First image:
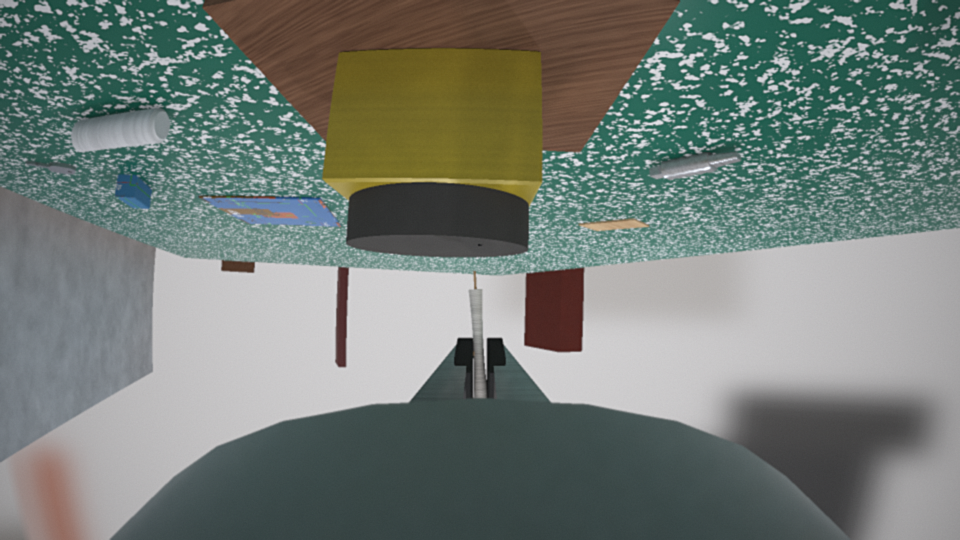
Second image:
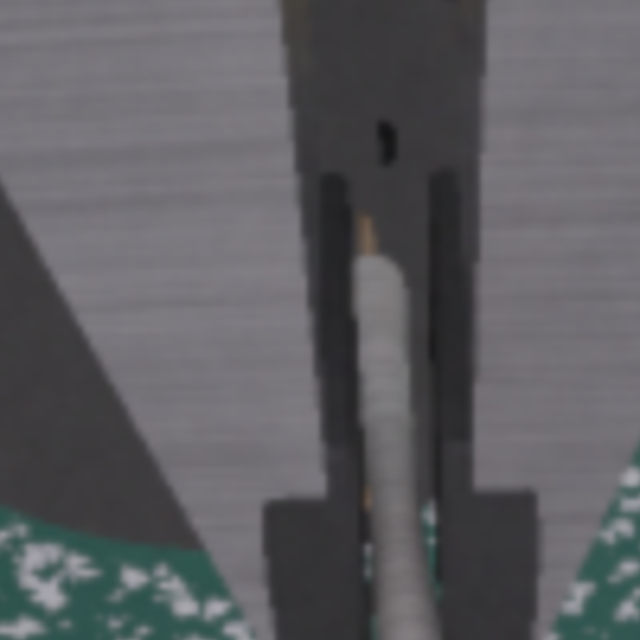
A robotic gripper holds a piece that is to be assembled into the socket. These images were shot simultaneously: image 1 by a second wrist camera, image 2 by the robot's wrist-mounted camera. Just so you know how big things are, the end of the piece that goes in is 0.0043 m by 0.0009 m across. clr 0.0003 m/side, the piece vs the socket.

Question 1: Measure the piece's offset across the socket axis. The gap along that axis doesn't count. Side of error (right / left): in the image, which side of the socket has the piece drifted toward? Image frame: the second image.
Left

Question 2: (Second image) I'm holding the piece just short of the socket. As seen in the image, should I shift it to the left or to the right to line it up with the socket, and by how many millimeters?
To the right, 2 mm

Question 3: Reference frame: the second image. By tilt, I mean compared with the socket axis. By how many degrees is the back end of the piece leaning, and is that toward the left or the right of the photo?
5°, toward the right.

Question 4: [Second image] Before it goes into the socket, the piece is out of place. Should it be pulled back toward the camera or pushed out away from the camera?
Pulled back
